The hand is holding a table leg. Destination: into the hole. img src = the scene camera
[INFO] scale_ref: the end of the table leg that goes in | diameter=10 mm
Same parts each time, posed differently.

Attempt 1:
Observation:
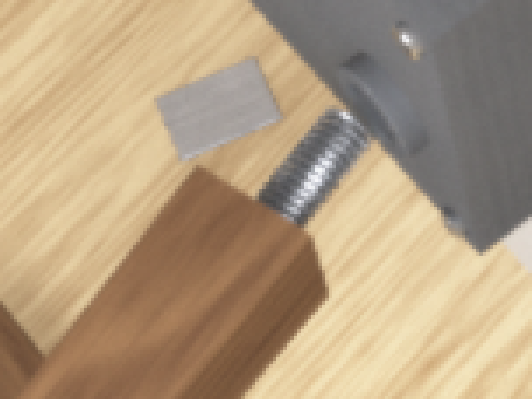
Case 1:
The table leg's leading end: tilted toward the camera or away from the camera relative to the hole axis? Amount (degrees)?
away, 9 degrees
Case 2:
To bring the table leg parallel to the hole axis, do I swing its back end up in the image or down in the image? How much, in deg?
up, 14 degrees
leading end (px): [350, 125]
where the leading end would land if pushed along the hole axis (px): [367, 113]
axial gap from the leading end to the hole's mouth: 0.003 m

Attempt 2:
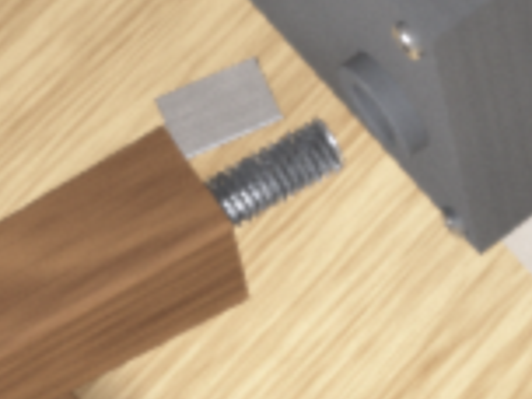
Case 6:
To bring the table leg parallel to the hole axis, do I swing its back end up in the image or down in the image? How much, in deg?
down, 7 degrees
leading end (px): [330, 142]
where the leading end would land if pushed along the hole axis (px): [372, 111]
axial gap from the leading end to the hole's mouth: 0.008 m

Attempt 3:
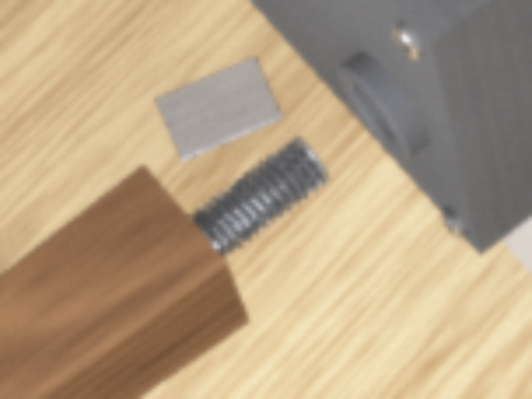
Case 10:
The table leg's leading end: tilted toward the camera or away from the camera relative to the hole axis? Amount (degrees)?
0 degrees
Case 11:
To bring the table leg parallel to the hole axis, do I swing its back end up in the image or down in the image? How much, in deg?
0 degrees
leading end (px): [313, 158]
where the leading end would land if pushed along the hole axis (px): [371, 115]
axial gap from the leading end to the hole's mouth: 0.012 m

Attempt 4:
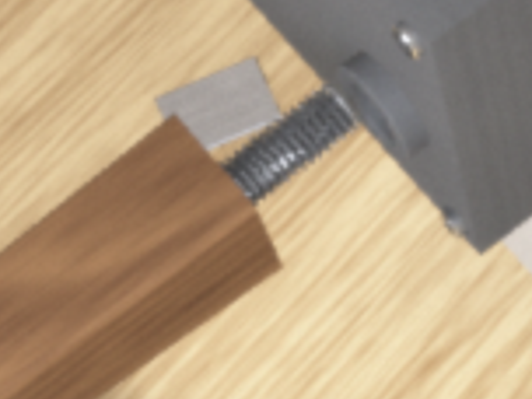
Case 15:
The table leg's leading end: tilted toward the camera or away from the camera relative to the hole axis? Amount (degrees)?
toward, 2 degrees
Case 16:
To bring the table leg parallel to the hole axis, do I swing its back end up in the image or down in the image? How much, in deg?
up, 1 degree
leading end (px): [342, 105]
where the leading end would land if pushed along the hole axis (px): [355, 96]
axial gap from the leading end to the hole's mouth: 0.003 m

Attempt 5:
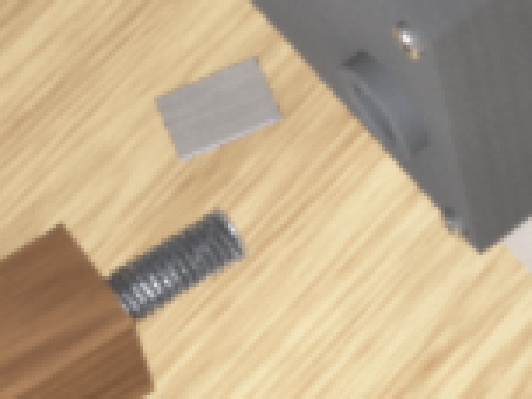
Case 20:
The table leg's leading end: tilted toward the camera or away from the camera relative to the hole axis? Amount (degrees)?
away, 2 degrees
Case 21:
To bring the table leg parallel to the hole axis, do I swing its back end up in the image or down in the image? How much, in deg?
down, 5 degrees
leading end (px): [232, 232]
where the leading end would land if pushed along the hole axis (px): [370, 130]
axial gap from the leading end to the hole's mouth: 0.028 m

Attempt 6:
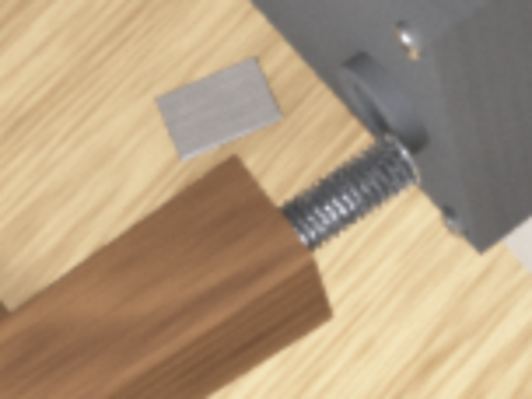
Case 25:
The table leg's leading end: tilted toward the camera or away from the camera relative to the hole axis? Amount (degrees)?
toward, 1 degree
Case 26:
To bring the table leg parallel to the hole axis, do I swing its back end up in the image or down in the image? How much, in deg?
down, 3 degrees
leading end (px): [405, 156]
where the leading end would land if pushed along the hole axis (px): [411, 151]
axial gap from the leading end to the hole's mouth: 0.001 m

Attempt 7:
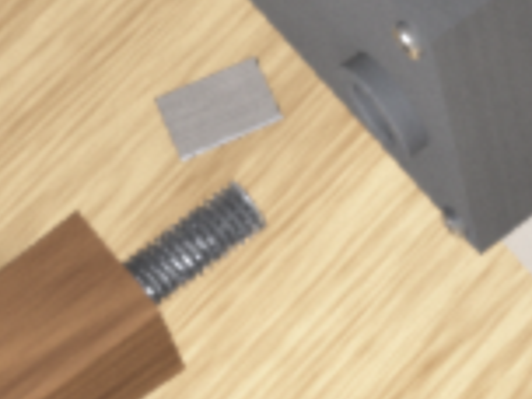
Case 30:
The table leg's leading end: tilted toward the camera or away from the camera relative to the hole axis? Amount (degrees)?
0 degrees
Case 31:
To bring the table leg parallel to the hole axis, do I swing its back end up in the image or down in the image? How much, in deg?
0 degrees
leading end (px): [250, 203]
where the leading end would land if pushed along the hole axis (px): [371, 114]
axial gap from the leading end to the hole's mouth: 0.024 m

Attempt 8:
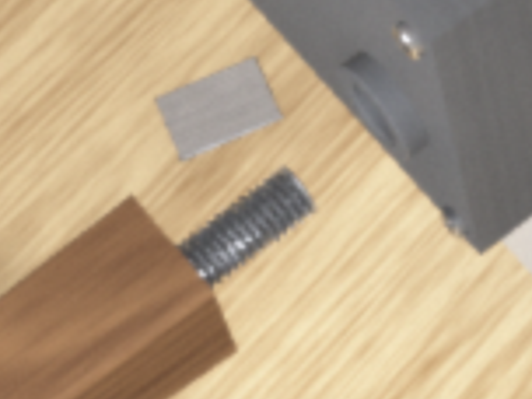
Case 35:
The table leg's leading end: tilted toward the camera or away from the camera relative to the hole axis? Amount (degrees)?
0 degrees
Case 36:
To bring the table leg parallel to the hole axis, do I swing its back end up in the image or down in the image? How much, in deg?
0 degrees
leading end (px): [300, 188]
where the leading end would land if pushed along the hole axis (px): [377, 132]
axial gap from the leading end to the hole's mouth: 0.016 m
